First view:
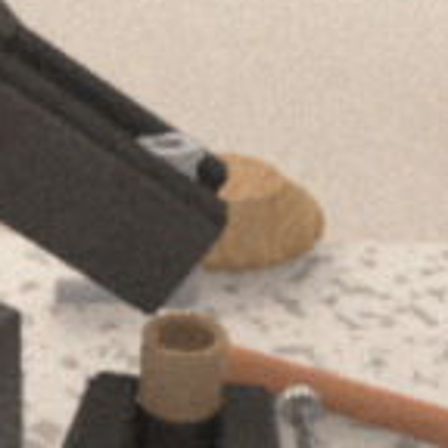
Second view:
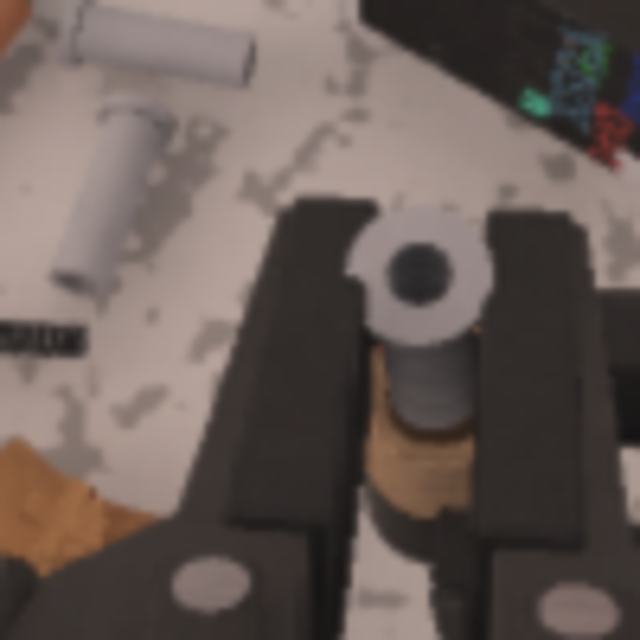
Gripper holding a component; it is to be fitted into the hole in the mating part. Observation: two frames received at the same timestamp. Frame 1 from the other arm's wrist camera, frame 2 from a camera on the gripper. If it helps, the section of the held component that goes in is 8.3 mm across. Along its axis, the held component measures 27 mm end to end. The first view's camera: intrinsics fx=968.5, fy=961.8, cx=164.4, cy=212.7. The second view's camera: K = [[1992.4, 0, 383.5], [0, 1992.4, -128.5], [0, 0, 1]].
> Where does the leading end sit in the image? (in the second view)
[435, 382]
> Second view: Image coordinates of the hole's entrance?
[440, 389]
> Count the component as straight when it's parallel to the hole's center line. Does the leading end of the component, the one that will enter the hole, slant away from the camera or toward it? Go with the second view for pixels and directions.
away
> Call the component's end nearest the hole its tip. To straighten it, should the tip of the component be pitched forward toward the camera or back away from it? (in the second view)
The tip should be pitched forward toward the camera.
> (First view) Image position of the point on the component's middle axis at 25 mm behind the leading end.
[168, 155]
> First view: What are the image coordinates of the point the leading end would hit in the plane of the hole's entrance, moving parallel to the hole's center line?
[173, 330]
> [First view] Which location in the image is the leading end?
[175, 299]
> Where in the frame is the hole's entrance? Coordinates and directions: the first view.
[185, 332]
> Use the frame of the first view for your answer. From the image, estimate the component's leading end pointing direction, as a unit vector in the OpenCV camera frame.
[0.05, 0.93, 0.37]
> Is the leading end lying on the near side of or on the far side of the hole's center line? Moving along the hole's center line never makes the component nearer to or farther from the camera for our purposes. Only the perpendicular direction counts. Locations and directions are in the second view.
near side
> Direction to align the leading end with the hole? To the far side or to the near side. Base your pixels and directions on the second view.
far side
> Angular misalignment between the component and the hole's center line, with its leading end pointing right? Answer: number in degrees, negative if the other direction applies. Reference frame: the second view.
3
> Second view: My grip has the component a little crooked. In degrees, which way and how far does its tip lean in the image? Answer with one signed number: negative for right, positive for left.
-3°
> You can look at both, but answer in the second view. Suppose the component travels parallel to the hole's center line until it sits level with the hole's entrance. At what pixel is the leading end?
[434, 410]
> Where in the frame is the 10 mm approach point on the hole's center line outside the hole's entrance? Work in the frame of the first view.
[189, 280]
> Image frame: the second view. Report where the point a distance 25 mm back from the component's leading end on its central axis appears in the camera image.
[420, 282]
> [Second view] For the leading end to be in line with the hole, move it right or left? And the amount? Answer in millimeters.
right, 0.5 mm
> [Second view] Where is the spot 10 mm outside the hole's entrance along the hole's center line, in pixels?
[441, 342]
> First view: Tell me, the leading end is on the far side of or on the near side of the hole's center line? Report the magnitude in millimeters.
far side, 0.4 mm
